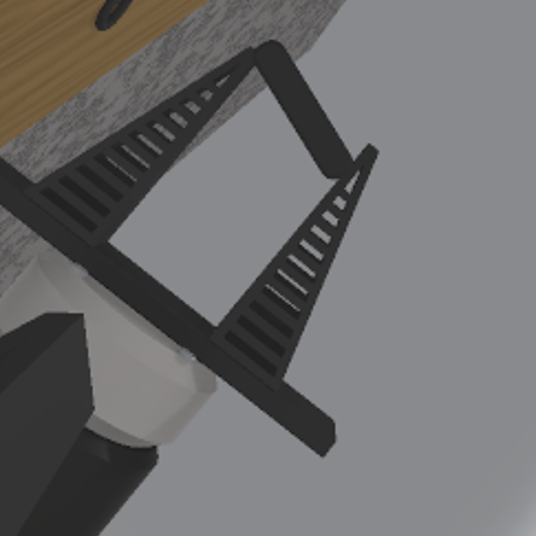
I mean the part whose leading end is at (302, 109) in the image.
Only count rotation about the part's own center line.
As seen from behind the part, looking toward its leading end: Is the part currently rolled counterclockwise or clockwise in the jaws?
Counterclockwise
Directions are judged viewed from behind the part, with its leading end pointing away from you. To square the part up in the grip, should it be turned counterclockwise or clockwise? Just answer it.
Clockwise
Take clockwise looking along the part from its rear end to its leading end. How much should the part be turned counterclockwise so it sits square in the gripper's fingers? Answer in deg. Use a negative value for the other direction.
-19.1
